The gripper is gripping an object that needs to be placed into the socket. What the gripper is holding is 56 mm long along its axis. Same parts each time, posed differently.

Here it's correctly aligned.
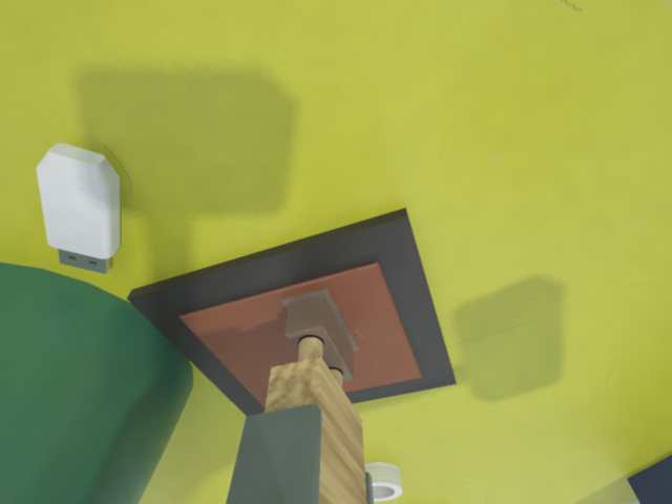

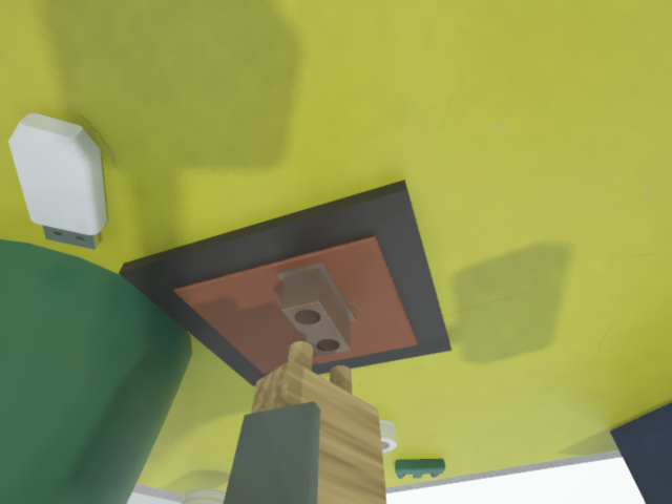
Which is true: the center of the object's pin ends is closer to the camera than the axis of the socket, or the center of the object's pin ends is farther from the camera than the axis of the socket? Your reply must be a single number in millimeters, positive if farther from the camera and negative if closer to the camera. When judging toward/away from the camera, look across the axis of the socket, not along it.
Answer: 6
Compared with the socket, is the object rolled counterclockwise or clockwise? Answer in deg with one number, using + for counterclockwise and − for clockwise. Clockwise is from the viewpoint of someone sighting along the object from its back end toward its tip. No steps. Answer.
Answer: 24.4
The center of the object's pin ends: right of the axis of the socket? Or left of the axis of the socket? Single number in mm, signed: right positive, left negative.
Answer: 1
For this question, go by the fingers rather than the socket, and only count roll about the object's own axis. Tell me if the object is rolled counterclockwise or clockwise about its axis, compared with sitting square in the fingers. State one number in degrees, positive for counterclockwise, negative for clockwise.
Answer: 24.4
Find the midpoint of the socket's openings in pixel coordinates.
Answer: (318, 332)
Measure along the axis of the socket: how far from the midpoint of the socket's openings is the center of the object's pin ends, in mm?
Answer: 7 mm

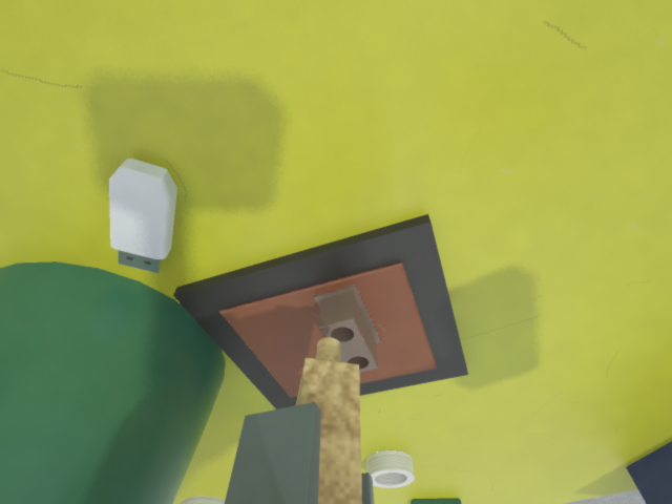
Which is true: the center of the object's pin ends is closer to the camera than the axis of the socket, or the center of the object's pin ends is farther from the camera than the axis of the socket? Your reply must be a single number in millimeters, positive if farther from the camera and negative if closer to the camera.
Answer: -9
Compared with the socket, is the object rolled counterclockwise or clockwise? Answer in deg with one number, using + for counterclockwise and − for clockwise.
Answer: -29.9
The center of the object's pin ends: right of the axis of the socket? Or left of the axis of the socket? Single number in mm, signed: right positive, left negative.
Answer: -9
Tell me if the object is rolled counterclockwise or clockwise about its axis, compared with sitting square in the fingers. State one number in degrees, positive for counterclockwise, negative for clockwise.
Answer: -29.9
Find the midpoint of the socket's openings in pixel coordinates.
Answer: (350, 349)
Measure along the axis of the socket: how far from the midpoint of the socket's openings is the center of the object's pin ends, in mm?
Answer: 11 mm

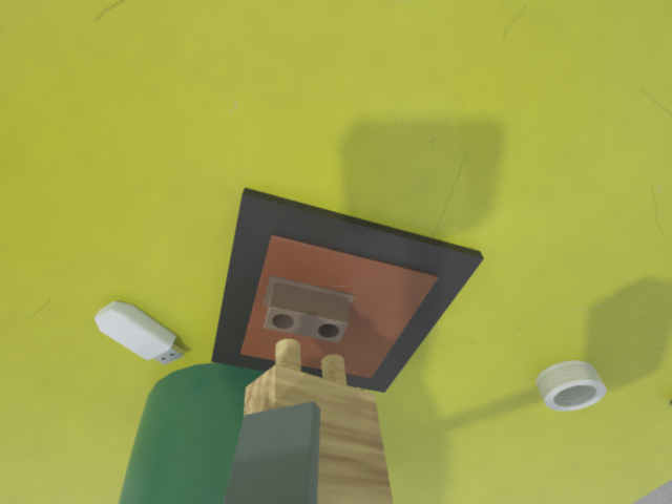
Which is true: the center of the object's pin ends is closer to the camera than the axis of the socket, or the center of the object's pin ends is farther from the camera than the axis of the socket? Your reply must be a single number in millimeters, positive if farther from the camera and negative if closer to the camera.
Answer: -12
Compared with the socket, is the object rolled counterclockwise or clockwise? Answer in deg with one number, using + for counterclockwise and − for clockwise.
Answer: -22.1
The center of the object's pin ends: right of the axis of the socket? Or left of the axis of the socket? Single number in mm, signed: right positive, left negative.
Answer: 2
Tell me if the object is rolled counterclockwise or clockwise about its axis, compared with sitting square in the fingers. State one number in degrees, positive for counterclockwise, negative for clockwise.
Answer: 30.3
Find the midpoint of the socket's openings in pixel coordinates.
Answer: (306, 326)
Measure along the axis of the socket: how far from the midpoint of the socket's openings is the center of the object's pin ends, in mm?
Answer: 21 mm

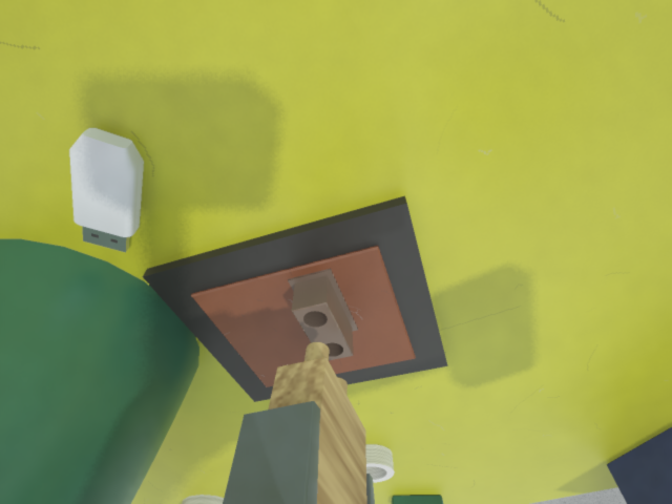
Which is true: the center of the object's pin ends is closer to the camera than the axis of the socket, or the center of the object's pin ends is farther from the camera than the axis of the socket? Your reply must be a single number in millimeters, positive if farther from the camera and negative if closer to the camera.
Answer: 2
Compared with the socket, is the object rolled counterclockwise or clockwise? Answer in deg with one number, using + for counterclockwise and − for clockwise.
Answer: 1.5
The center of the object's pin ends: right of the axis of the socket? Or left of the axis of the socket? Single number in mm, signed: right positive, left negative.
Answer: 1
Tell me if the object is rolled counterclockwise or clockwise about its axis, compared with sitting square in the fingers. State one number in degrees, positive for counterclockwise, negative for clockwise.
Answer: 0.1
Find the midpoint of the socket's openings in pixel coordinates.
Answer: (324, 335)
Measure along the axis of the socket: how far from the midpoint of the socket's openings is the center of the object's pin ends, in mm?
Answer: 12 mm

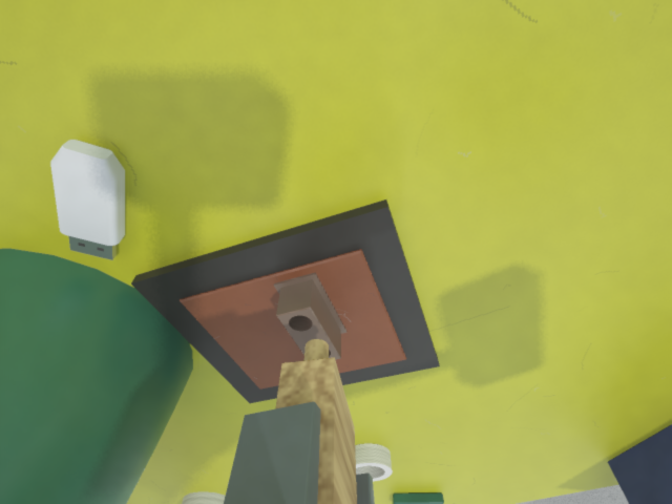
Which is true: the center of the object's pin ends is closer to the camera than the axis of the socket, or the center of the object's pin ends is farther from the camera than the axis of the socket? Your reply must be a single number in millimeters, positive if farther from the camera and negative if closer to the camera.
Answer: -2
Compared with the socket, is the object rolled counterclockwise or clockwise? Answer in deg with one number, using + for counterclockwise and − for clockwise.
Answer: -9.8
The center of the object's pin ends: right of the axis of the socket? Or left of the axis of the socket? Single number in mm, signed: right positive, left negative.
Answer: 5
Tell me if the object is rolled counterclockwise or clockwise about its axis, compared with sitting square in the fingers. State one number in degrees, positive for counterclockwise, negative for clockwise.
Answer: -9.8
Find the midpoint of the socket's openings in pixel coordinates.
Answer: (310, 338)
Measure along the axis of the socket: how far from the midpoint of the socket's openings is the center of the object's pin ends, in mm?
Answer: 12 mm
